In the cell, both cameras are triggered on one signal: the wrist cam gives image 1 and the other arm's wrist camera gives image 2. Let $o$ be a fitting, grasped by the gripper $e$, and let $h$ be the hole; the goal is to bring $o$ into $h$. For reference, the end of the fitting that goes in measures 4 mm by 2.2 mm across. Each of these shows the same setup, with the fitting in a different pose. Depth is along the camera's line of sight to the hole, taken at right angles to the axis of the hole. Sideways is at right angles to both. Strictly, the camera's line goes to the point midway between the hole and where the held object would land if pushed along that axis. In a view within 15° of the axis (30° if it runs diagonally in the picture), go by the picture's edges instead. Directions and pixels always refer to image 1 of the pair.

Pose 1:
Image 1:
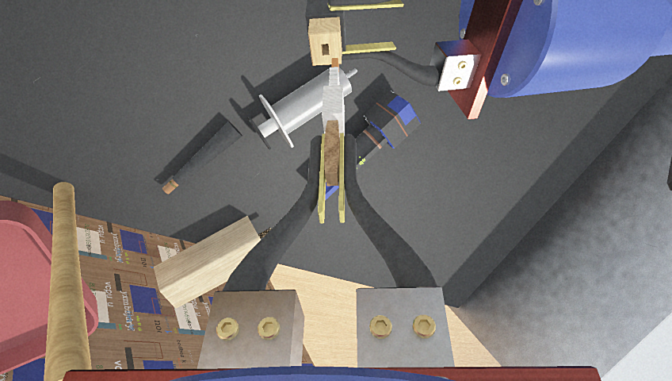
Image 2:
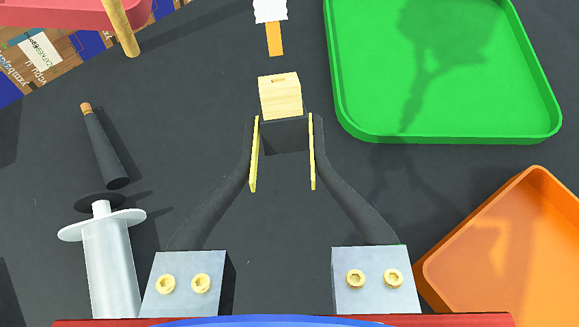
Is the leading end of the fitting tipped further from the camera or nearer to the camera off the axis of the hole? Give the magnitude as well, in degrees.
0°
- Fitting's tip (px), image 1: [335, 62]
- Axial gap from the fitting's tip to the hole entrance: 9 mm

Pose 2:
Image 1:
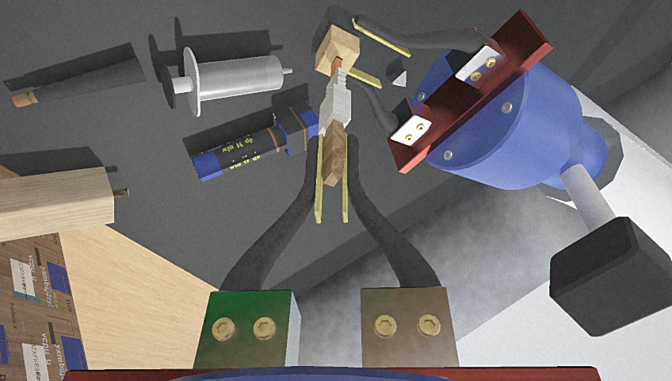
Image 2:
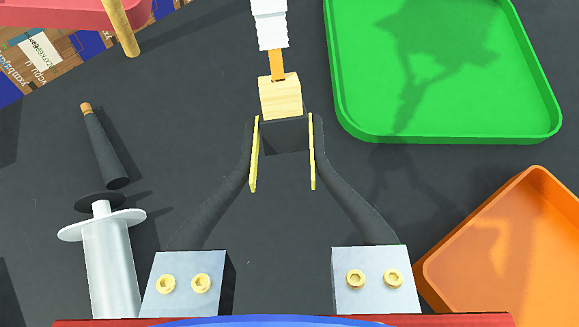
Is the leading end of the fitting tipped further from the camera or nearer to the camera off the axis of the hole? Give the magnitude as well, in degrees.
0°
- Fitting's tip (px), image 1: [336, 62]
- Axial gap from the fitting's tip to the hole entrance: 1 mm

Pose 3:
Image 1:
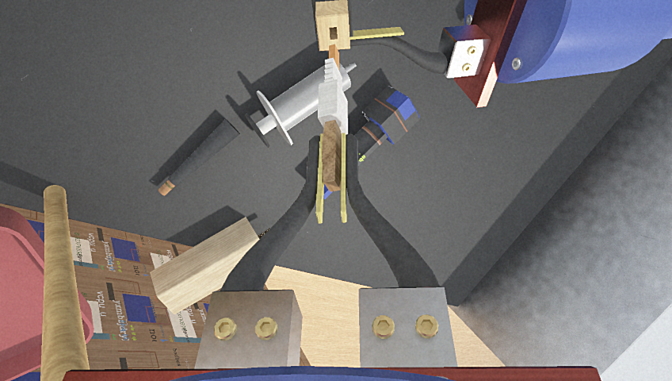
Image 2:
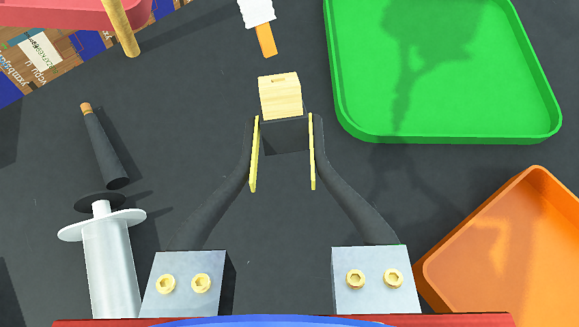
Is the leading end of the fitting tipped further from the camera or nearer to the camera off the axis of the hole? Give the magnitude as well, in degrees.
Nearer, 9°
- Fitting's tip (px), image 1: [334, 49]
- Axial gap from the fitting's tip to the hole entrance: 8 mm

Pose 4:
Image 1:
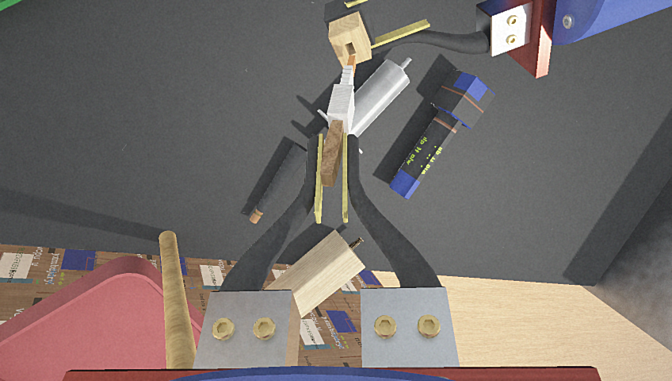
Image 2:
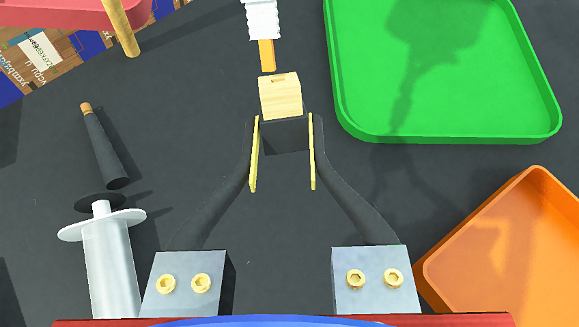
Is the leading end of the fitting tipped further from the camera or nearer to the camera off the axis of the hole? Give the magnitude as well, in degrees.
Nearer, 2°
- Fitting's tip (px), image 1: [352, 60]
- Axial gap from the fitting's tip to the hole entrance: 3 mm

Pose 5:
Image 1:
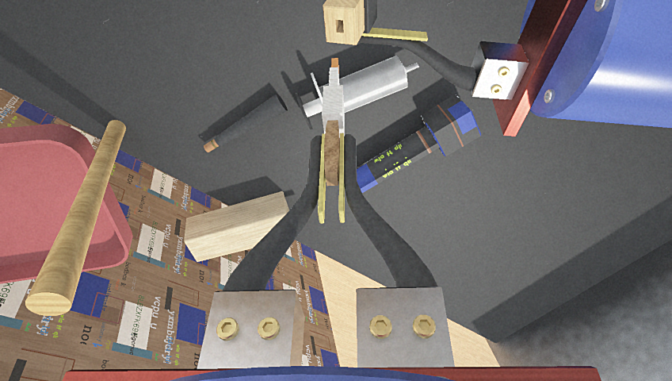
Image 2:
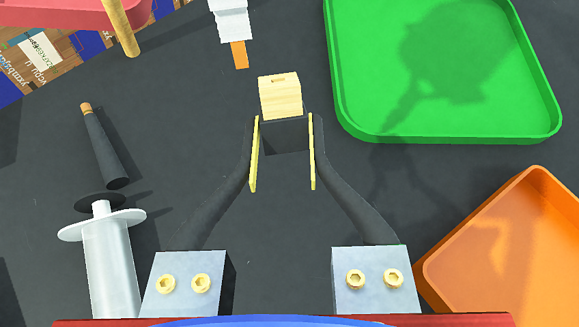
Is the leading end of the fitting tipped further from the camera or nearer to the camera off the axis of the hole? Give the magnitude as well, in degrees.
Further, 9°
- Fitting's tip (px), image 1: [335, 62]
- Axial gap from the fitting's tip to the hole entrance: 6 mm
